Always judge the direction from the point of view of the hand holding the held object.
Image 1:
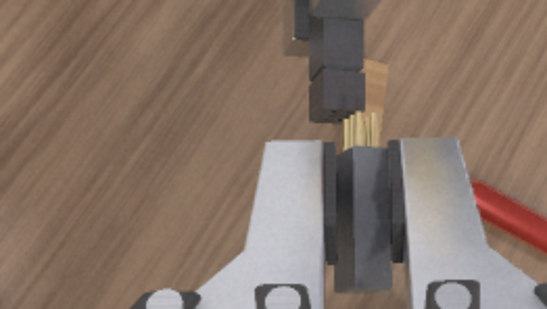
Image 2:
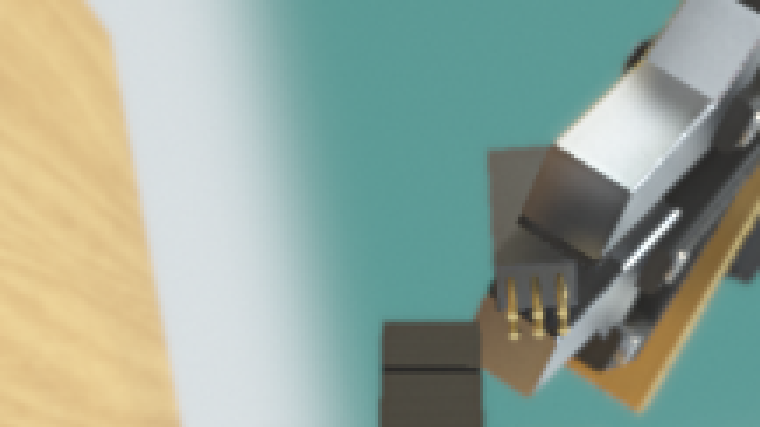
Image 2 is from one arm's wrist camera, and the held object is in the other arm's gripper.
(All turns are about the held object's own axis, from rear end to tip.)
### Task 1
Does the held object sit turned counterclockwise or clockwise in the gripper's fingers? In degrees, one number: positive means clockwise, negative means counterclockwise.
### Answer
23
